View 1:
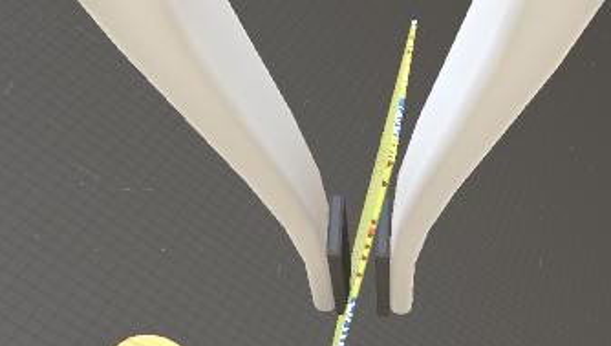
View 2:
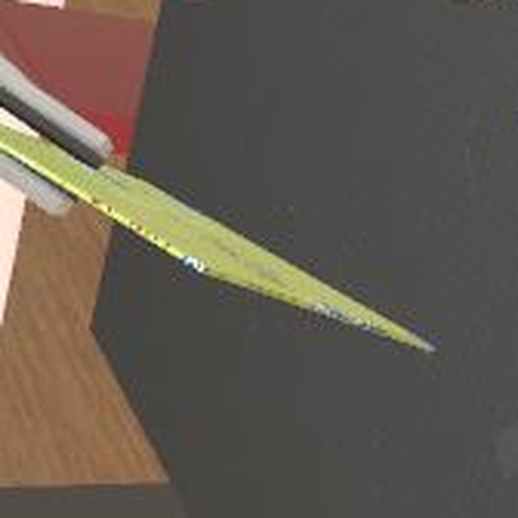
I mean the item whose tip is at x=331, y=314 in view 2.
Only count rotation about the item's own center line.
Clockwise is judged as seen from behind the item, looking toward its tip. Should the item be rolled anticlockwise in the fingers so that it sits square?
Yes
